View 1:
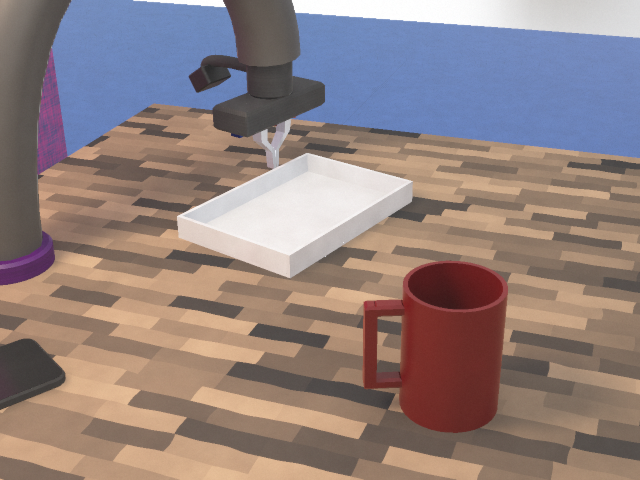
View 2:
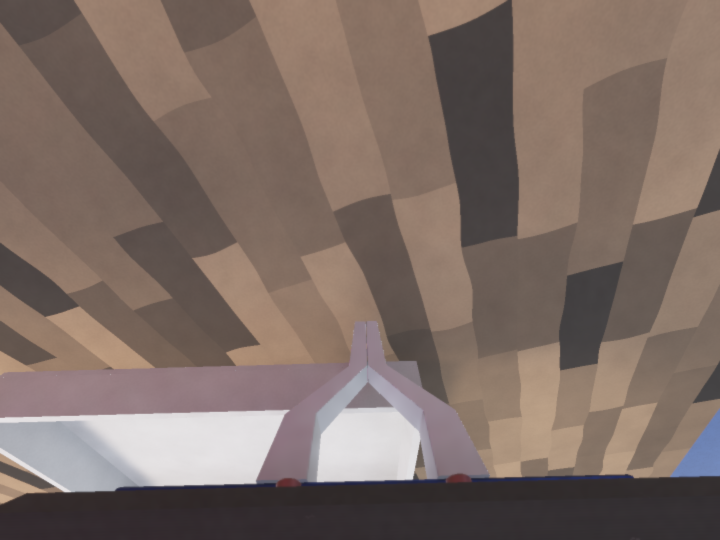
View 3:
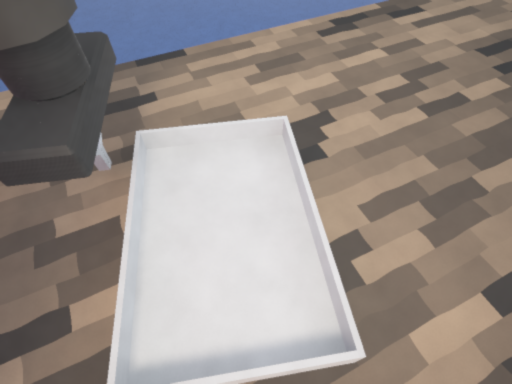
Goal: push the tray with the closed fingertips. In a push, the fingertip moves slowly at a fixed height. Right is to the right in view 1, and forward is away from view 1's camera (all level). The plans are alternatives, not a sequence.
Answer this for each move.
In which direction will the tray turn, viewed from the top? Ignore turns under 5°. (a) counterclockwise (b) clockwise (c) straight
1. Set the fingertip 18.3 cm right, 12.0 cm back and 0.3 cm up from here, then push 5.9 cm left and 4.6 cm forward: a
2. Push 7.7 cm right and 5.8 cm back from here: b
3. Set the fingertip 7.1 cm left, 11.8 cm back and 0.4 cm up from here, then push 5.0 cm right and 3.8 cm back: a
